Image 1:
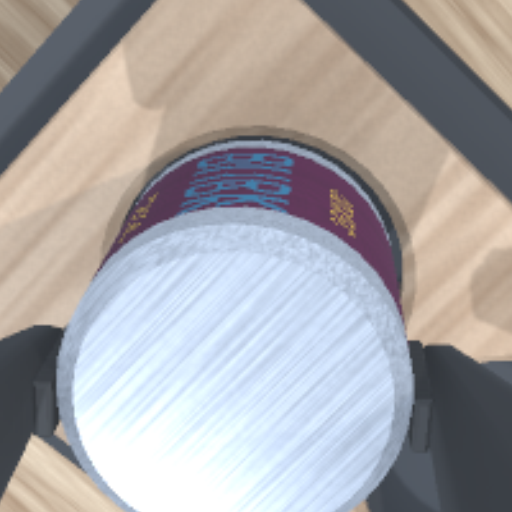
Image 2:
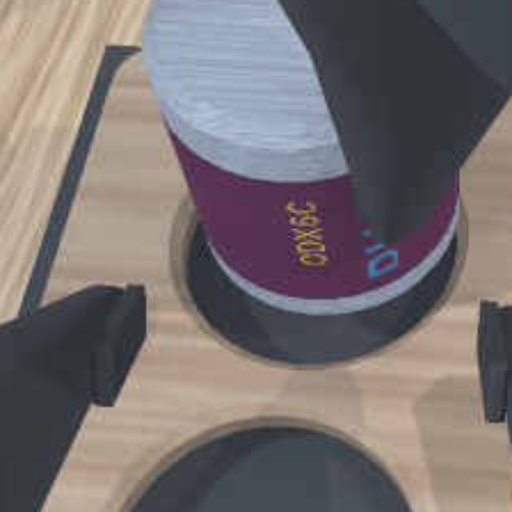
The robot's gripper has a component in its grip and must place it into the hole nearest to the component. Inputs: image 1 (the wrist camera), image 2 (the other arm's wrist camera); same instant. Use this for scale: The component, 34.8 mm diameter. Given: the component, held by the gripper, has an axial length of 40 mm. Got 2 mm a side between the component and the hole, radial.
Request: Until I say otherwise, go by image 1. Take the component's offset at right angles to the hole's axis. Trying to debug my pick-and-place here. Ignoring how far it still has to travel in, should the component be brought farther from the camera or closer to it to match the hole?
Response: Farther
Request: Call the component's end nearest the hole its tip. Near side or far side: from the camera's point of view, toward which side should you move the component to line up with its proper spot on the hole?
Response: Far side
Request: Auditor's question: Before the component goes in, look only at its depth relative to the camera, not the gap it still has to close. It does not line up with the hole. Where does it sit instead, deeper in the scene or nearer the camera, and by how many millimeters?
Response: Nearer the camera, 3 mm
